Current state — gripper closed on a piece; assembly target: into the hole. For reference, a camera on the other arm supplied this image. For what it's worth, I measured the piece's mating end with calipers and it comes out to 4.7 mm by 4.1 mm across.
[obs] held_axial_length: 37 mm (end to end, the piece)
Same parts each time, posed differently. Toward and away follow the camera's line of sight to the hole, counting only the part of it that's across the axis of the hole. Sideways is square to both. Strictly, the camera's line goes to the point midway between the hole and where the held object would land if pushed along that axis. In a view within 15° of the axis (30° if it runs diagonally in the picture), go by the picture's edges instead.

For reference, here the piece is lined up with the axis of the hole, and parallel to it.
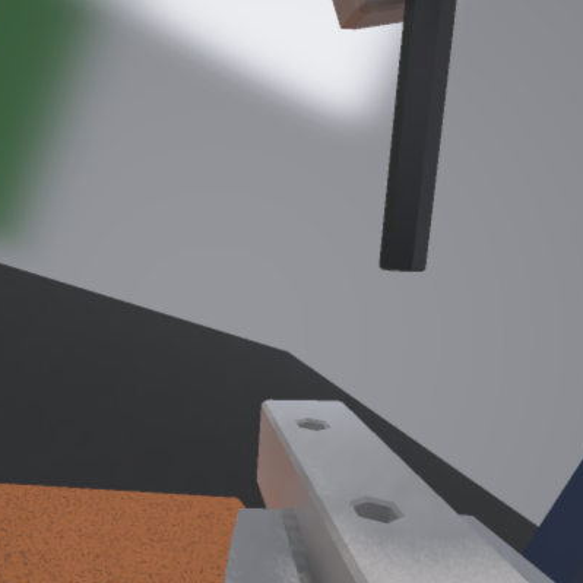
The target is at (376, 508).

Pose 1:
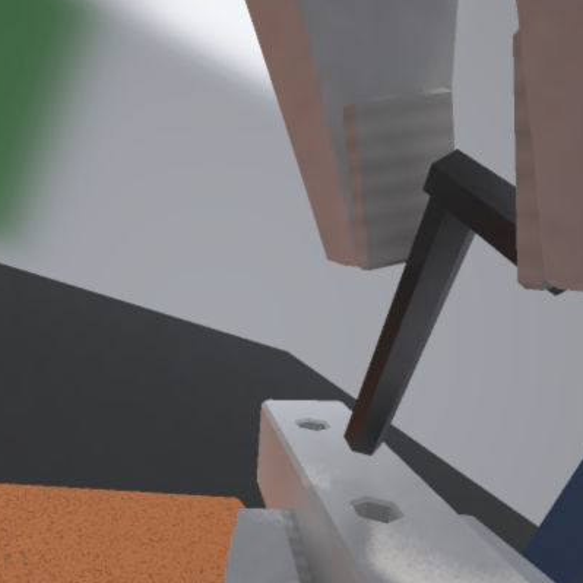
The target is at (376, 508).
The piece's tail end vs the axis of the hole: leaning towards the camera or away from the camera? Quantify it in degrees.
29.0° towards
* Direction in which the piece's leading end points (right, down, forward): [-0.06, 0.75, 0.66]

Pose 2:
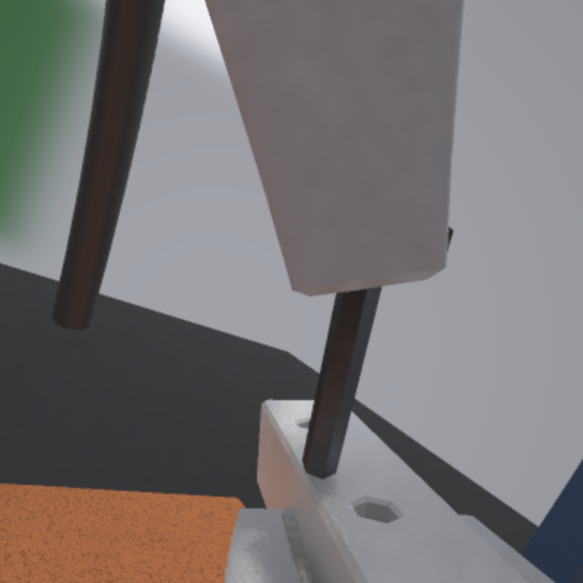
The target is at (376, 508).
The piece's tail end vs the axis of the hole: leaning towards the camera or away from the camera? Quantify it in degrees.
15.0° towards
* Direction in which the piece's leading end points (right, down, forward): [-0.08, 0.89, 0.45]

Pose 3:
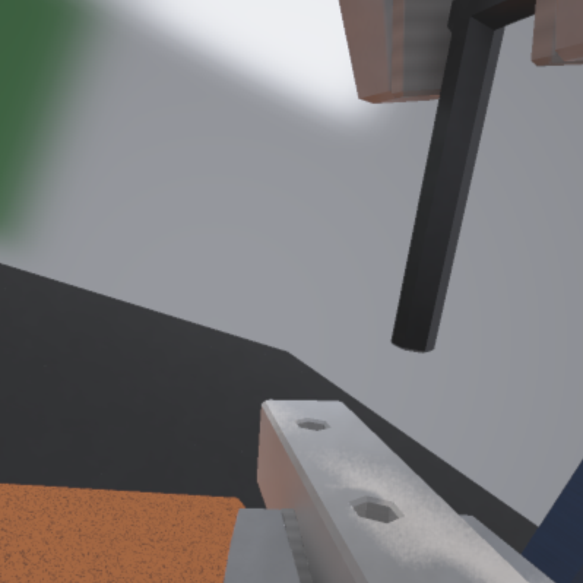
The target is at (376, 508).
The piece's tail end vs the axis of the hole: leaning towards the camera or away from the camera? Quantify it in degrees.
1.9° towards
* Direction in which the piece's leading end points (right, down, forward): [-0.11, 0.96, 0.24]

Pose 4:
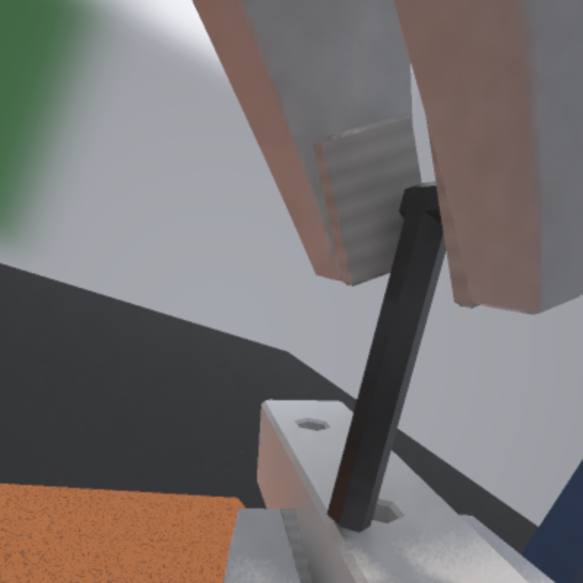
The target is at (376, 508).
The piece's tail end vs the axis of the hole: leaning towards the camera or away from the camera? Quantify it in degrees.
6.8° away
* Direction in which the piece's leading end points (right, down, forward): [-0.22, 0.97, 0.12]

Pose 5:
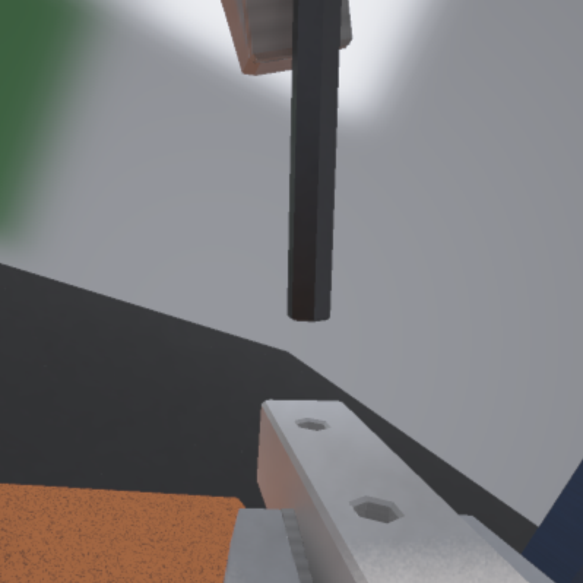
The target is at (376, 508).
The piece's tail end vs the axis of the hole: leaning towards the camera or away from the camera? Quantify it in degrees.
1.6° towards
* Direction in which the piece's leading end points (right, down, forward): [0.01, 0.98, 0.20]
